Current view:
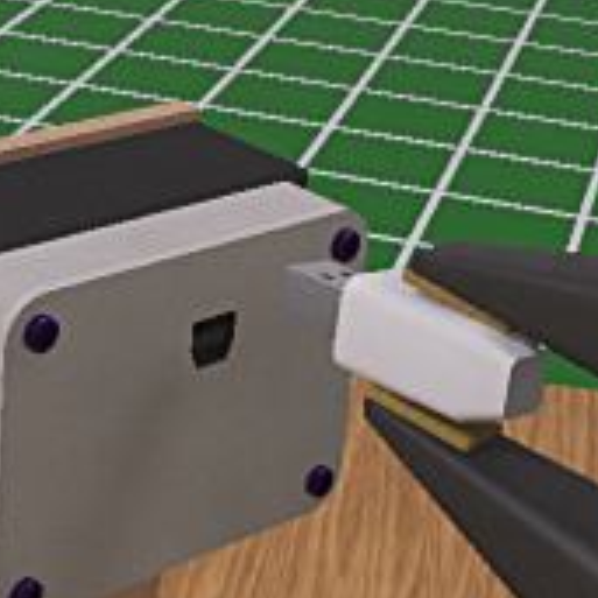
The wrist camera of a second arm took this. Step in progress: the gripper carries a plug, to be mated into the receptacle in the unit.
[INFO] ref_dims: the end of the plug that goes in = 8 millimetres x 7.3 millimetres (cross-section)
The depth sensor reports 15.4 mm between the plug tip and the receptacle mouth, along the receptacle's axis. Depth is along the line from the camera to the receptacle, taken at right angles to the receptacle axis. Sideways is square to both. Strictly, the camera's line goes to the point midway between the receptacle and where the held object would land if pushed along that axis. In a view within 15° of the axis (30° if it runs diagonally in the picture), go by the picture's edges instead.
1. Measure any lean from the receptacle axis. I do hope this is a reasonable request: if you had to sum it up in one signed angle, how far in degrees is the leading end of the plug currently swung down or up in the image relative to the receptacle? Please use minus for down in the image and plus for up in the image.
-2°
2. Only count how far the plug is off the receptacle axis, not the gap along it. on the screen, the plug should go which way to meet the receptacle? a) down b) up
a
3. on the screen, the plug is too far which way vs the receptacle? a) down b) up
b
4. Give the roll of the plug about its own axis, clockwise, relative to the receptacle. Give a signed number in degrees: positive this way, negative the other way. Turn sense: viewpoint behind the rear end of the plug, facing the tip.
6
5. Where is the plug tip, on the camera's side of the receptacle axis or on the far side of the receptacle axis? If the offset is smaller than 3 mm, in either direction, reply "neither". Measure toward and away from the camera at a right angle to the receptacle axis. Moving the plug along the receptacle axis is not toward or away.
Camera's side
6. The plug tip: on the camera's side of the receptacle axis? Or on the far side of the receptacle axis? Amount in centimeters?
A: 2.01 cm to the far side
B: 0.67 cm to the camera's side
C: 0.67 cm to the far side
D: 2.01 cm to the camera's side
B
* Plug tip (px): (302, 288)
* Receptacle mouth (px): (213, 340)
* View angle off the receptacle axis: 50°
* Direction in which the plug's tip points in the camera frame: [-0.67, -0.27, 0.69]
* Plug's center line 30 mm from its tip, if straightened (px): (471, 371)
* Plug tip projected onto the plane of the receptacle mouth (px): (224, 250)
